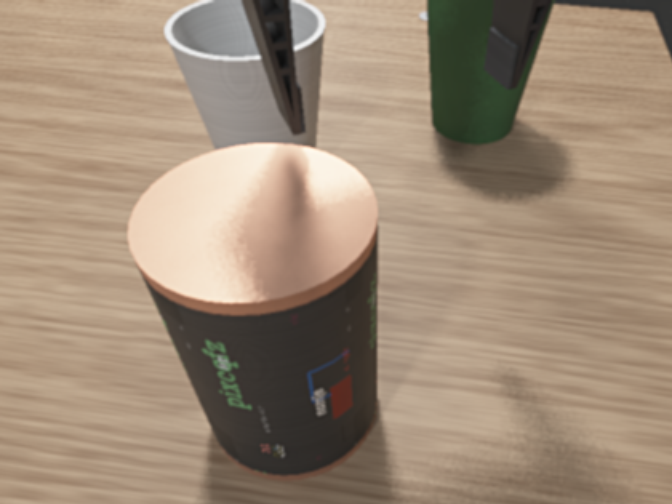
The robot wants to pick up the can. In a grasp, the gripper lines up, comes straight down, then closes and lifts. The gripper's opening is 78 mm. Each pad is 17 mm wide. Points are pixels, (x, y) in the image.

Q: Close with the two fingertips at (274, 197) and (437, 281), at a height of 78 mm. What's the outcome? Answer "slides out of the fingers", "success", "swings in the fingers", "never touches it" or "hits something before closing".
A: slides out of the fingers
